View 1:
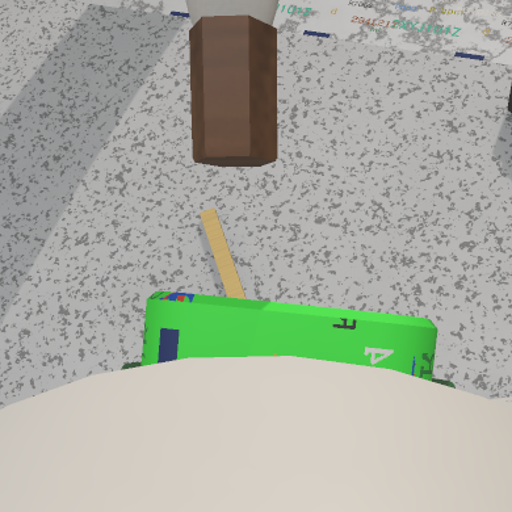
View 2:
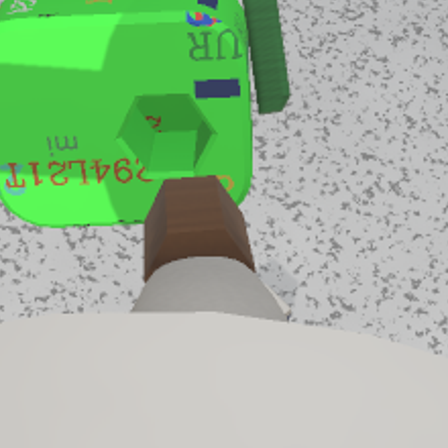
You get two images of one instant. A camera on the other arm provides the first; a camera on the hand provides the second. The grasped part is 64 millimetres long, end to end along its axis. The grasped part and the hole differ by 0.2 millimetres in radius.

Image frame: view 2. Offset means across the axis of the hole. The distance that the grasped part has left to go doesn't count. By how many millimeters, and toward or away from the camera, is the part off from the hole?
1.1 mm away from the camera.
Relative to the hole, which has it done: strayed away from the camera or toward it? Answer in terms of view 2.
away
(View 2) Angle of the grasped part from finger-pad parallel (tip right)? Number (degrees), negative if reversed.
-5
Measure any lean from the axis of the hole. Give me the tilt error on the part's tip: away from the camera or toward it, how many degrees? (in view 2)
Away from the camera, 7°
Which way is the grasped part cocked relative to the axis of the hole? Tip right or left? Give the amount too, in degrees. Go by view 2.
4° left
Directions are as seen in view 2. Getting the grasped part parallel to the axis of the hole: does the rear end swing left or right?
left
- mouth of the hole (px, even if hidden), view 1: (249,303)
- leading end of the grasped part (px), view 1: (234,161)
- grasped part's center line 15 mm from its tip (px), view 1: (233,54)
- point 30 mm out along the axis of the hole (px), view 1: (269,95)
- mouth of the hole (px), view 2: (166,137)
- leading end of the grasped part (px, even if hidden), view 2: (193,216)
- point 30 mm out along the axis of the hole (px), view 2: (150,239)
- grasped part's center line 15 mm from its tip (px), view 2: (198,264)
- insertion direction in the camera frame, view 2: [-0.01, -0.57, 0.82]
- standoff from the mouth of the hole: 20.6 mm
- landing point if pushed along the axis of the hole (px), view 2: (199,149)
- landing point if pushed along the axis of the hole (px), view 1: (221,300)
